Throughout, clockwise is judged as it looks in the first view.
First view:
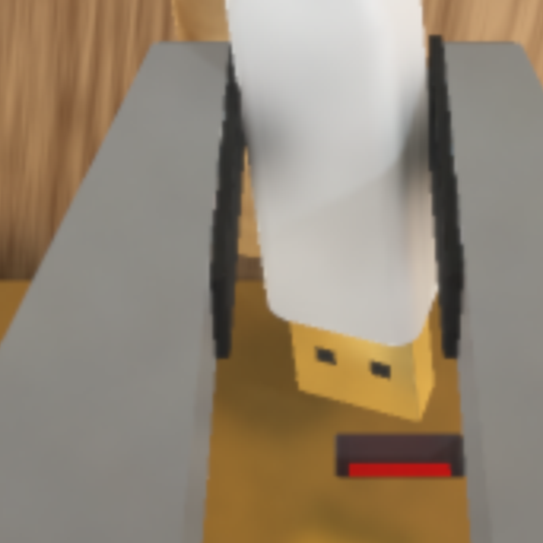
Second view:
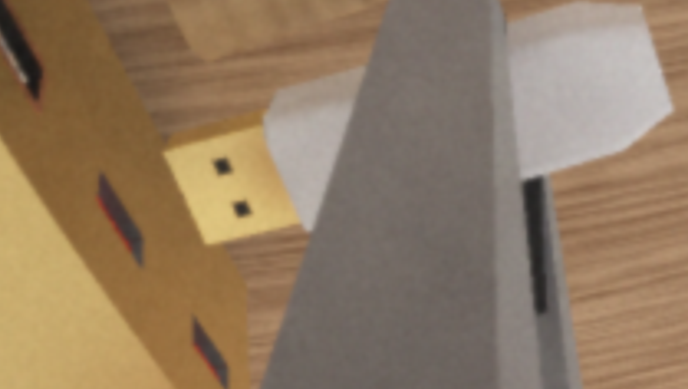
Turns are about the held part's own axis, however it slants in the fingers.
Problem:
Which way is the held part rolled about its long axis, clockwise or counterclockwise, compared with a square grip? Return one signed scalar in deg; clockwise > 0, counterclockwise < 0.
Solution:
20.7
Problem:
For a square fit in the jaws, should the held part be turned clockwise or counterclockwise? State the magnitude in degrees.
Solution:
20.7° counterclockwise
